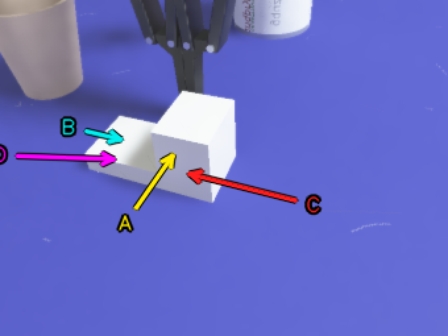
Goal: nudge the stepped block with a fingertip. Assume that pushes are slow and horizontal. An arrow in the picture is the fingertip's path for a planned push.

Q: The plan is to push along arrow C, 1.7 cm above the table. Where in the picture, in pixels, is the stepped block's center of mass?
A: [177, 146]

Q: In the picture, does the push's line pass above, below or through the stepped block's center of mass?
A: Below it

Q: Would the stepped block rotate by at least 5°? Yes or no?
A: Yes
